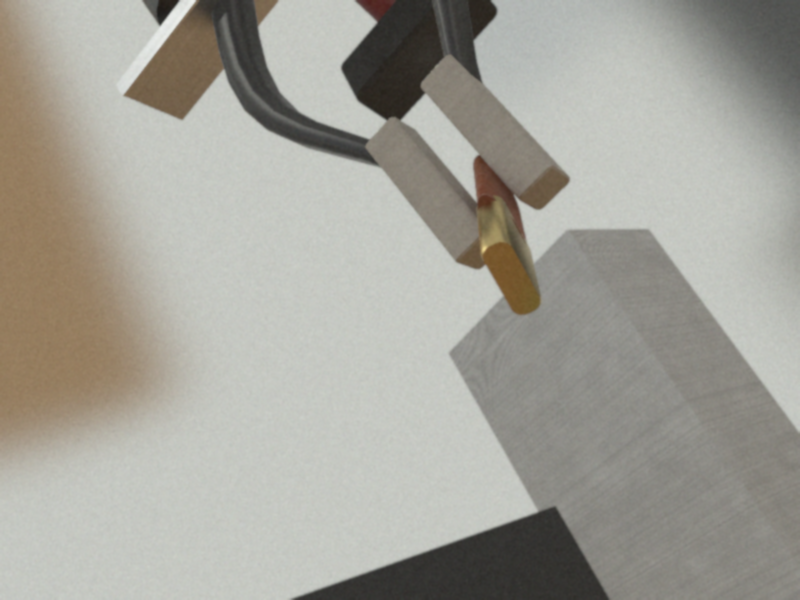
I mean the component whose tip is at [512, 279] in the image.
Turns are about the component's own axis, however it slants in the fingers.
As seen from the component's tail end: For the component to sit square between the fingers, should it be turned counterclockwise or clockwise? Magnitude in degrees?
18.1 degrees clockwise
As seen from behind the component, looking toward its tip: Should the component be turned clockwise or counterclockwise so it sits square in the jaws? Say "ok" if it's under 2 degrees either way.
Clockwise
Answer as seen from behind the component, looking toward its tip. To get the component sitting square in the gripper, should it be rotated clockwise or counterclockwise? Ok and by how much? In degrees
18.1 degrees clockwise
